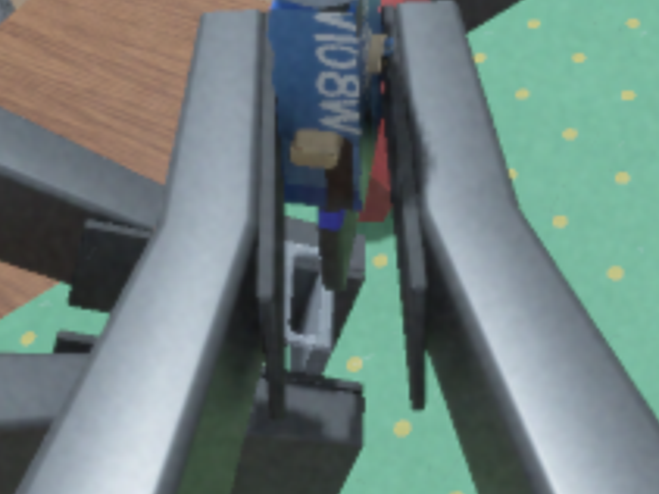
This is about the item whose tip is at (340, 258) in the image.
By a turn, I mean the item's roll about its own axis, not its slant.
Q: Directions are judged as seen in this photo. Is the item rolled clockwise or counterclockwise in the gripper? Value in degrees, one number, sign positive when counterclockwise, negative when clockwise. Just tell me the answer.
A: -12

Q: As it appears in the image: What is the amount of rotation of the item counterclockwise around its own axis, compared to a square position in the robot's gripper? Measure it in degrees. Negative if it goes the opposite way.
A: -12

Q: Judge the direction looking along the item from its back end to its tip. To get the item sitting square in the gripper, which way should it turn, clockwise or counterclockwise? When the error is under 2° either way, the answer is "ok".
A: counterclockwise

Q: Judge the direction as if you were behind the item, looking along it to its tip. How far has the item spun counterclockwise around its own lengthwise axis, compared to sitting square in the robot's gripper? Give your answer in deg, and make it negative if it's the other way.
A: -12
